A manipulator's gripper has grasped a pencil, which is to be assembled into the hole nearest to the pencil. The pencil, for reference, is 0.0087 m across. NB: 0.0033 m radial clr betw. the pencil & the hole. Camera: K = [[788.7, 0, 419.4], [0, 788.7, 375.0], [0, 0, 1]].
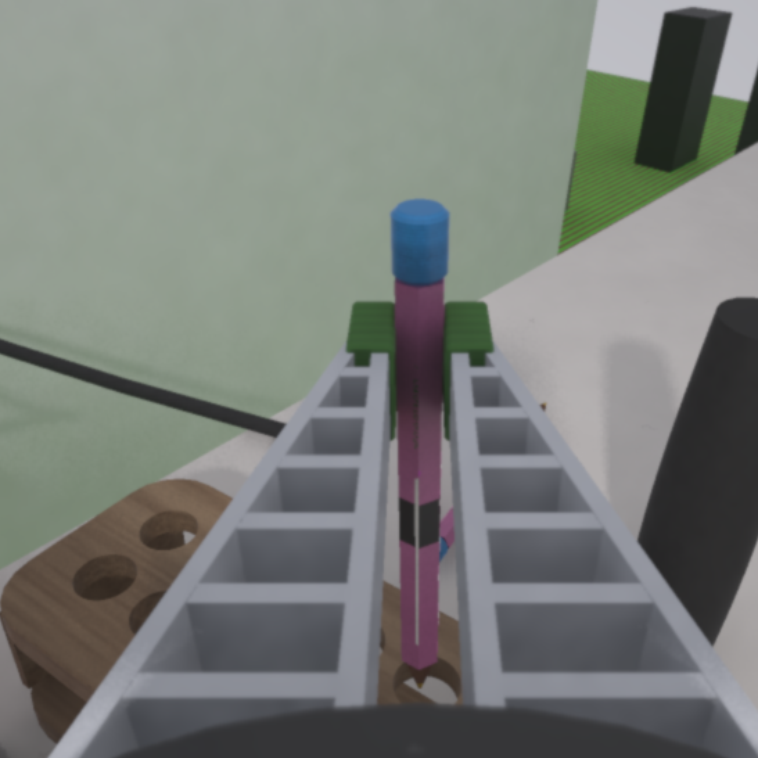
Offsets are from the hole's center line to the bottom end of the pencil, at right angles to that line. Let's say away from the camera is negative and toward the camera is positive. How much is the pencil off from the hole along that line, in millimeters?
+1.8 mm
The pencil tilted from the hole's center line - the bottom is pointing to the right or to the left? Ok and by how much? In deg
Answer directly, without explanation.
3 degrees right
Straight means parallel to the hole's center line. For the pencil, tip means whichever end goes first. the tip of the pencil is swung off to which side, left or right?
right
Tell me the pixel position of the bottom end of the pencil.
(419, 687)
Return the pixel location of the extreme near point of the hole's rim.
(424, 714)
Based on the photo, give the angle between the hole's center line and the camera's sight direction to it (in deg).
36
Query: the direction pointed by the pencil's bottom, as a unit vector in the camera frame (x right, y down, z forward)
[0.00, 0.84, 0.54]
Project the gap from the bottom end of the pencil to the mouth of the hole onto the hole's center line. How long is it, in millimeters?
1.1 mm
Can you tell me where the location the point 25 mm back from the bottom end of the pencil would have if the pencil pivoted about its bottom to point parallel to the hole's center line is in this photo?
(426, 610)
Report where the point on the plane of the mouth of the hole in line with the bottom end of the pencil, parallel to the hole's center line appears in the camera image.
(419, 690)
